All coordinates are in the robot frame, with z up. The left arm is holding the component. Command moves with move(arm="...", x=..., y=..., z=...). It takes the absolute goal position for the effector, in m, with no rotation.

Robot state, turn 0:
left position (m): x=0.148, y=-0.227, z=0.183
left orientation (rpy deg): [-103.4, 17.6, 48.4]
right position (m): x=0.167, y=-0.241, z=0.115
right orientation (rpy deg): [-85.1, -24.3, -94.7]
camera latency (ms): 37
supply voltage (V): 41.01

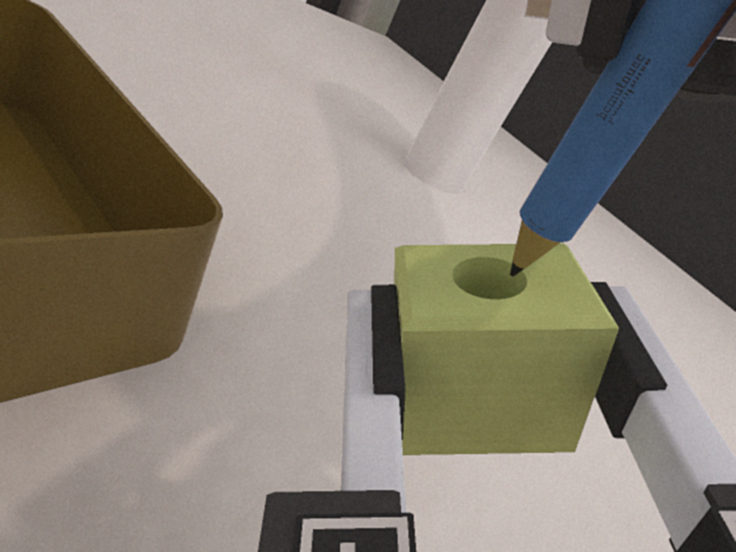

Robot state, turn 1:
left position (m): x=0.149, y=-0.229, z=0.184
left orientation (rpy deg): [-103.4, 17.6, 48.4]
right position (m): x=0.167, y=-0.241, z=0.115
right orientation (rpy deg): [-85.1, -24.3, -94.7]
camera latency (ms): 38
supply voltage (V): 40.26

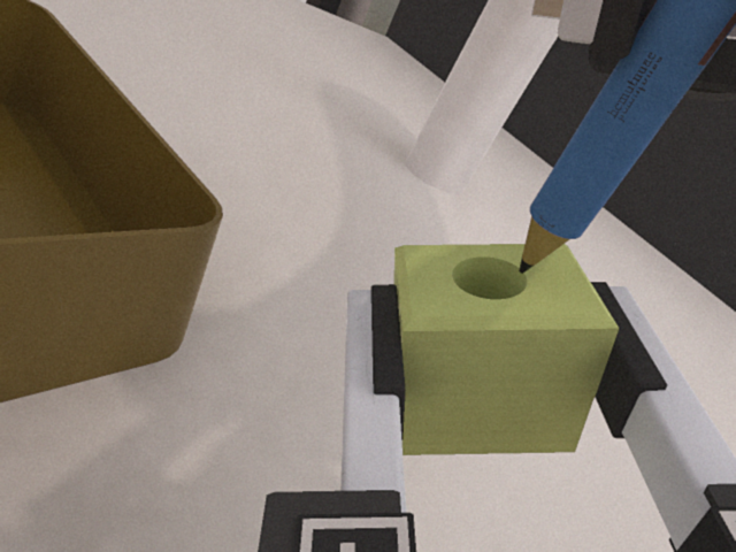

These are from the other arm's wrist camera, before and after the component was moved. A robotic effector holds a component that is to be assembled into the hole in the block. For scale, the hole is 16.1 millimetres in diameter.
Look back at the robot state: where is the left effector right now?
x=0.149, y=-0.229, z=0.184
